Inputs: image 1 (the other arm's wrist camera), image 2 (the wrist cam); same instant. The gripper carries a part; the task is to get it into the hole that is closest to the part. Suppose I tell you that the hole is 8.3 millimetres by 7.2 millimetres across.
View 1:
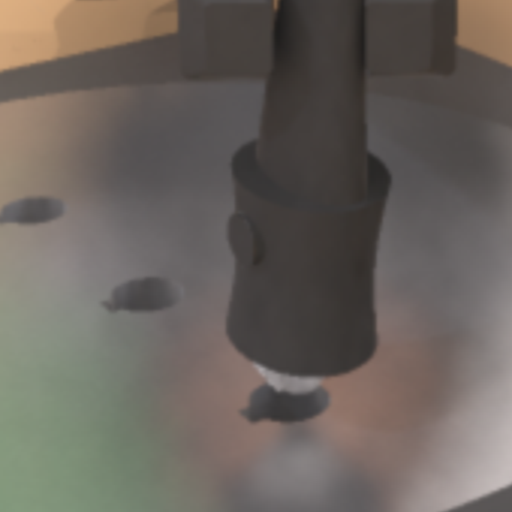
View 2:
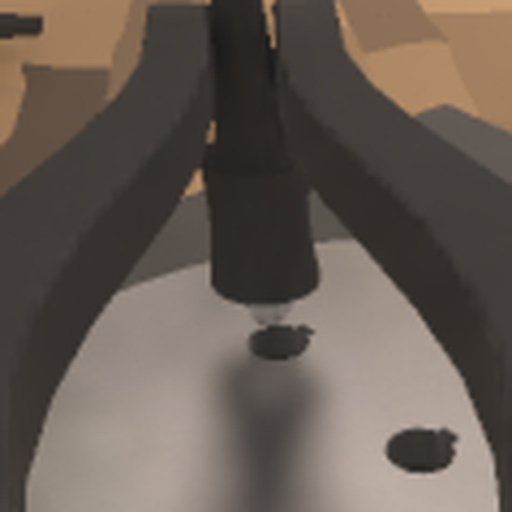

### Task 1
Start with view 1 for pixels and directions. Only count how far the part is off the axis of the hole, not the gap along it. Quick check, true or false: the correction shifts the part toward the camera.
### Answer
False
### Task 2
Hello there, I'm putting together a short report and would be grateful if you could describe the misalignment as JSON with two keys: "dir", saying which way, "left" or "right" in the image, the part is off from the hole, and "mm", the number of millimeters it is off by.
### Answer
{"dir": "right", "mm": 0.8}
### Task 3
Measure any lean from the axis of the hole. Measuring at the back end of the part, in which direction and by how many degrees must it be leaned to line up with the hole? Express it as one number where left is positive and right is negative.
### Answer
+4°
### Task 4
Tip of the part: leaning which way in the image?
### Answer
Left
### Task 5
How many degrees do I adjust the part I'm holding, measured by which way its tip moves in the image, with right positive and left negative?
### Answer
4°
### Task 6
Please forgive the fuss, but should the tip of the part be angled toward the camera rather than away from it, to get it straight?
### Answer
Yes
